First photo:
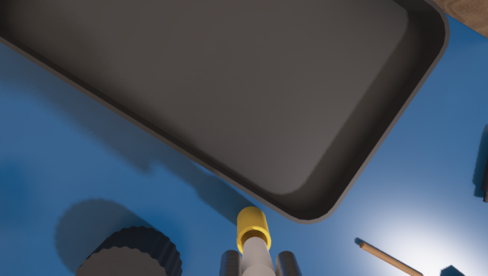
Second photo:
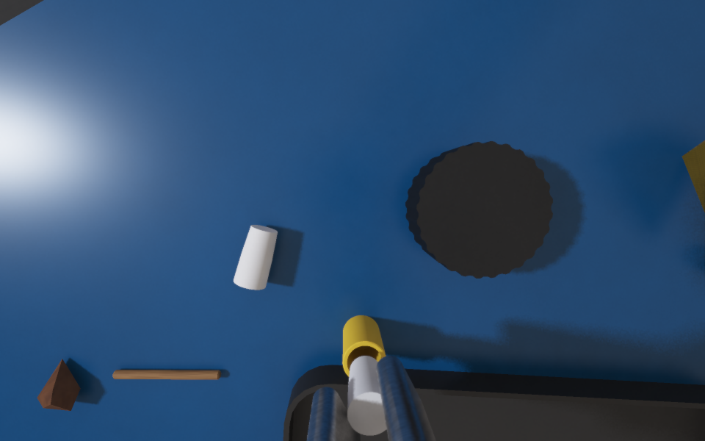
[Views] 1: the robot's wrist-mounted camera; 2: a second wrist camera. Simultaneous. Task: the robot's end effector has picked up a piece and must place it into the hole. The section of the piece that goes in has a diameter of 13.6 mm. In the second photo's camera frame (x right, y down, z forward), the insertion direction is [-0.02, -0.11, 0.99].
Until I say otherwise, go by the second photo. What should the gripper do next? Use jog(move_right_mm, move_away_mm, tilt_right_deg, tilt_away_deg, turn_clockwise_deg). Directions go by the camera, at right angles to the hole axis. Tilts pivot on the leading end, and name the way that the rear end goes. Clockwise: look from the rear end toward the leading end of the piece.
jog(0.2, -0.1, 0, 0, 0)
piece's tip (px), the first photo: [255, 248]
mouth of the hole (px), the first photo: [253, 242]
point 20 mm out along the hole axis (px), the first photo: [256, 265]
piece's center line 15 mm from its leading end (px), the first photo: [257, 265]
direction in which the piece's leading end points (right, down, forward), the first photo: [-0.02, -0.11, 0.99]
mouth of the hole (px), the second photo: [364, 362]
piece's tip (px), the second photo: [365, 370]
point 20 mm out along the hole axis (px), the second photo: [368, 392]
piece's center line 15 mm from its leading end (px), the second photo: [367, 393]
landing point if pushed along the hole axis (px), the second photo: [364, 362]
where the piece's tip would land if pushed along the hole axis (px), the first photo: [254, 242]
